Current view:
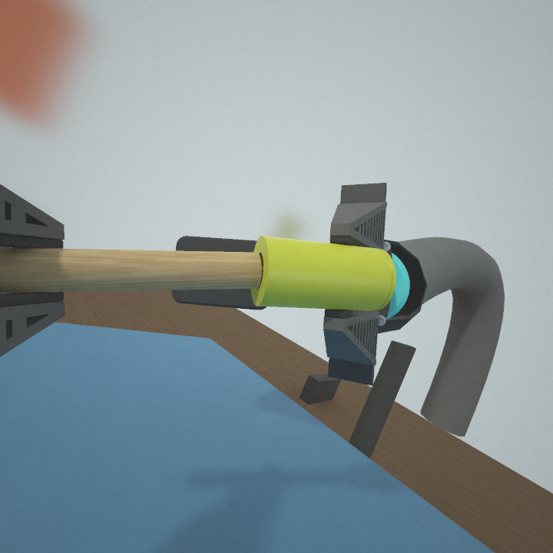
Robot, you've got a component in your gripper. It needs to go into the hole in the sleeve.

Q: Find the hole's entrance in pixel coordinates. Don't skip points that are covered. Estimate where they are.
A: [258, 270]
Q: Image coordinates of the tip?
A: [256, 270]
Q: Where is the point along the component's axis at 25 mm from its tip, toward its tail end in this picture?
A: [166, 270]
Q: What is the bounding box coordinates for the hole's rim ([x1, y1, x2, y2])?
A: [254, 252, 263, 289]
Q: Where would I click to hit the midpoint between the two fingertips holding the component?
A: [56, 270]
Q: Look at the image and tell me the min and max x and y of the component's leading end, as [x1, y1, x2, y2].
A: [252, 252, 261, 288]
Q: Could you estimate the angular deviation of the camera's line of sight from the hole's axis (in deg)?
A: 76
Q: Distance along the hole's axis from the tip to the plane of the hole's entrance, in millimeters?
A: 0.5 mm
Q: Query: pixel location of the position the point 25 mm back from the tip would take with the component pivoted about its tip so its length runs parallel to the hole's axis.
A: [166, 263]
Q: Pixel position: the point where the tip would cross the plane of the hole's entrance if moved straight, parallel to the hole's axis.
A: [258, 270]
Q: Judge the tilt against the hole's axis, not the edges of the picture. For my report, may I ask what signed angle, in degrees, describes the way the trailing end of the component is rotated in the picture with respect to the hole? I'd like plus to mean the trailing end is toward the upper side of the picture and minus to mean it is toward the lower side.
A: -4°
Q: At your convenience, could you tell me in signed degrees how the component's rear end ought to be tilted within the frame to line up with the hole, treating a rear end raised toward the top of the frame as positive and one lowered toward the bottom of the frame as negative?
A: +4°
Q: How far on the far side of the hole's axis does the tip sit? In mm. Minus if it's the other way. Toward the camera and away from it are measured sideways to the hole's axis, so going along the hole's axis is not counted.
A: 0.0
